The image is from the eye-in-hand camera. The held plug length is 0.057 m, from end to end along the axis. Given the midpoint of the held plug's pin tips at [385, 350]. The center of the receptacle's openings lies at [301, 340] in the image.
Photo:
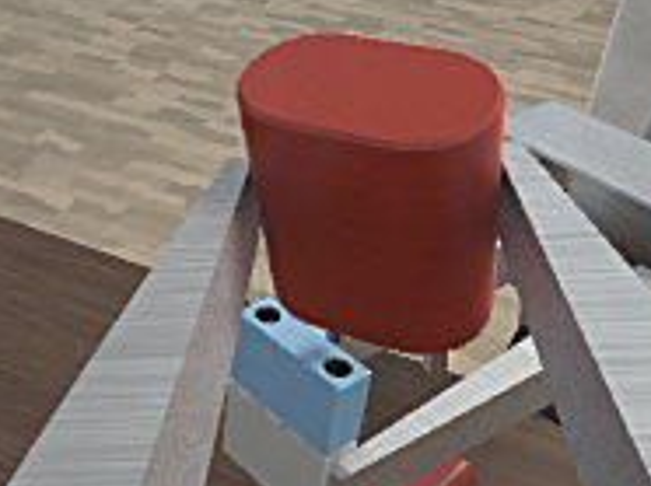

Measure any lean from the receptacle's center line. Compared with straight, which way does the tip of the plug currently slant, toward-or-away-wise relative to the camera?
Away from the camera
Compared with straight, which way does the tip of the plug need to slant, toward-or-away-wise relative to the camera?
Toward the camera
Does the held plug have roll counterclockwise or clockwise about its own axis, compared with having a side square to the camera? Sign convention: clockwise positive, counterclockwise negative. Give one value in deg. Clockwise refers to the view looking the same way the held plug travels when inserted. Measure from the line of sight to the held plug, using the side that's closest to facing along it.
26
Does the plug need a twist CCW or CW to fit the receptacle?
It needs a 20° twist CW.
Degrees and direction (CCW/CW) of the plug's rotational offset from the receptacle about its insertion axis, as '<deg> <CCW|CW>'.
20 CCW
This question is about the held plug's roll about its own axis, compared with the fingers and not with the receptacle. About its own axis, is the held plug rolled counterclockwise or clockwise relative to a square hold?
clockwise
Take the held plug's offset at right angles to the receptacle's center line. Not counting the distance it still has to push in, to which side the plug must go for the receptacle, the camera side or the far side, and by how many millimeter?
To the far side, 3 mm.
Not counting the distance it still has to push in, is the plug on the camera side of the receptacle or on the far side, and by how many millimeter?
On the camera side, 3 mm.
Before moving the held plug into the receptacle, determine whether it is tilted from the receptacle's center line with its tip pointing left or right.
right
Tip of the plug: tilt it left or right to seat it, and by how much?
Left by 11°
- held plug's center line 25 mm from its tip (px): [378, 251]
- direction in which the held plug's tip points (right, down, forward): [0.12, 0.71, 0.69]
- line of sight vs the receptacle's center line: 52°
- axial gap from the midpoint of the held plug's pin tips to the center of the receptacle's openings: 4 mm
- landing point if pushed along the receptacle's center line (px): [382, 366]
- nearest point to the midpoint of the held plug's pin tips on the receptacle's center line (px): [303, 324]
